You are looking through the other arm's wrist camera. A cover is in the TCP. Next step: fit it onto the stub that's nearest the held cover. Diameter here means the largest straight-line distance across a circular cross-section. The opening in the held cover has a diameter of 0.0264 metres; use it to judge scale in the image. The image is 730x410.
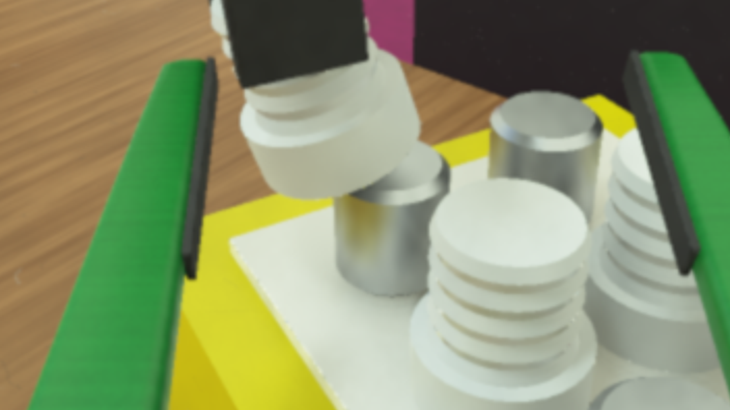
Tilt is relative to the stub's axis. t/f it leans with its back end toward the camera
true
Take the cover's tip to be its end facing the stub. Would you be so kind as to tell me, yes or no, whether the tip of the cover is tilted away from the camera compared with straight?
Yes
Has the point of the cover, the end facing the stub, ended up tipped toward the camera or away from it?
Away from it
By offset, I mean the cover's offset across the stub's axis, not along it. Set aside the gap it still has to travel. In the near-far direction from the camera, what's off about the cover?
It's too near the camera.
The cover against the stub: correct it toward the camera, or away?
away
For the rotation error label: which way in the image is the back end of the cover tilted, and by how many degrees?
Left, 17°
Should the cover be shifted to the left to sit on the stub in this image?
No
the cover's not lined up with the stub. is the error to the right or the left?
to the left
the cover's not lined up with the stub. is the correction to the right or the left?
to the right
